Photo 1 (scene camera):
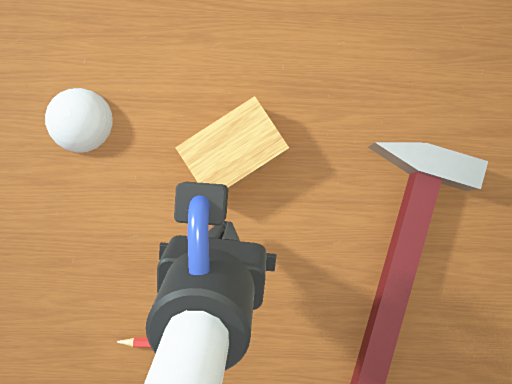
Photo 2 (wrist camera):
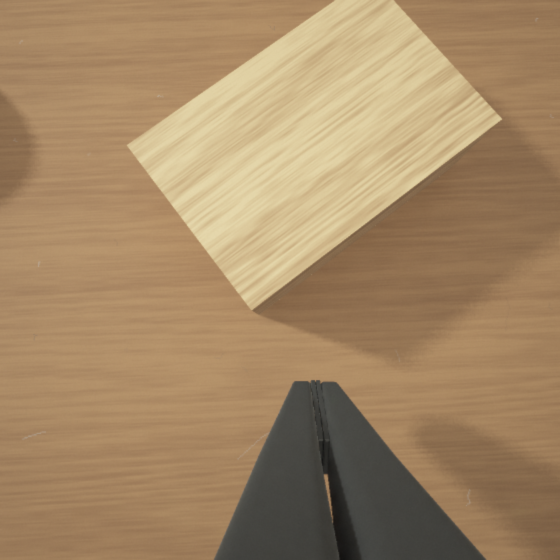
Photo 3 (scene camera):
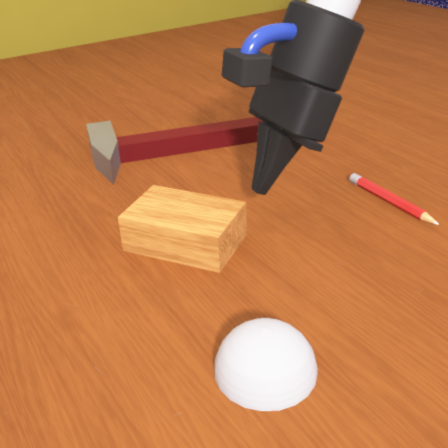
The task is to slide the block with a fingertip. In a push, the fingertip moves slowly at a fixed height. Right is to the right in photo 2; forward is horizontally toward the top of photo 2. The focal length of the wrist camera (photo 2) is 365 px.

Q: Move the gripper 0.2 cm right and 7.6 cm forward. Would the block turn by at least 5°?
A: Yes
